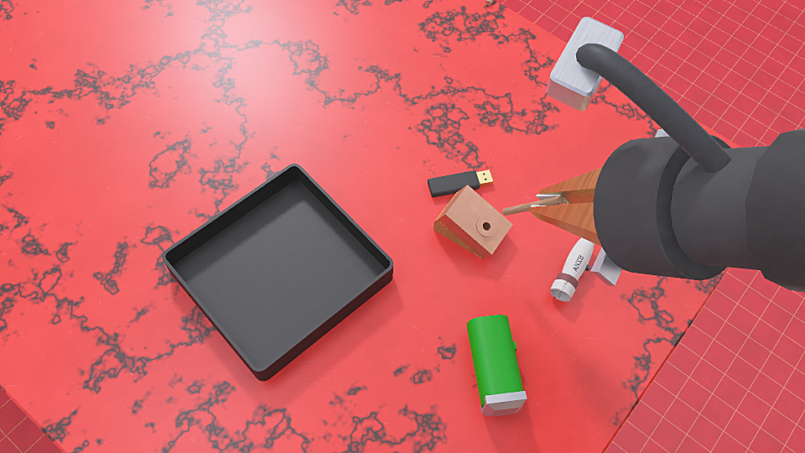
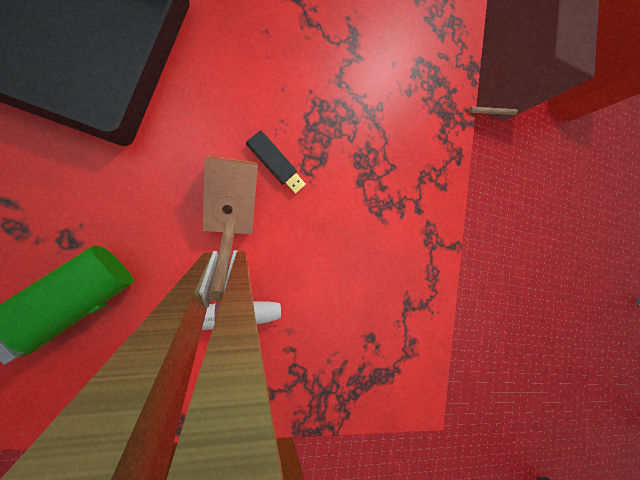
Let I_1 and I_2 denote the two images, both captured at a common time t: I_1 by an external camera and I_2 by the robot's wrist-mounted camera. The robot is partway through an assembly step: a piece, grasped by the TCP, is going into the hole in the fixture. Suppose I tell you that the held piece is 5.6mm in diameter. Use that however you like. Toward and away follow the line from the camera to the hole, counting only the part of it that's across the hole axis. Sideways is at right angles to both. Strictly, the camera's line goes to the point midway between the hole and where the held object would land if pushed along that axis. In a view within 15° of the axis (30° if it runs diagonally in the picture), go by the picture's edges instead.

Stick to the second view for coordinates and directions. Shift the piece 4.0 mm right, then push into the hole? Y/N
No. That move goes the wrong way. Tilt the piece's back end 2.7 degrees right and 11.2 degrees toward the top of the picture, pivoting on its tip. Shift the piece 4.0 mm left. Then slide it straight in.
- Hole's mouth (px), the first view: (486, 226)
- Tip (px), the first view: (505, 211)
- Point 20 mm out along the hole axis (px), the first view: (498, 219)
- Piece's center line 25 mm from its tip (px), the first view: (526, 207)
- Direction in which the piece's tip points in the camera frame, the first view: [-0.48, 0.11, 0.87]
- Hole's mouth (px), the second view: (227, 209)
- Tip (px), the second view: (230, 220)
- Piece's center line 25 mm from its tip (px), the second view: (226, 243)
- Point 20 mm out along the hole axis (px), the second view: (224, 217)
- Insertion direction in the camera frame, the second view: [-0.25, -0.34, 0.91]
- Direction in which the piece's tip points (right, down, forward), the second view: [-0.20, -0.52, 0.83]
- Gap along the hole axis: 29.1 mm
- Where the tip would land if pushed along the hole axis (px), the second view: (233, 208)
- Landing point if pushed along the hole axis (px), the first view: (488, 221)
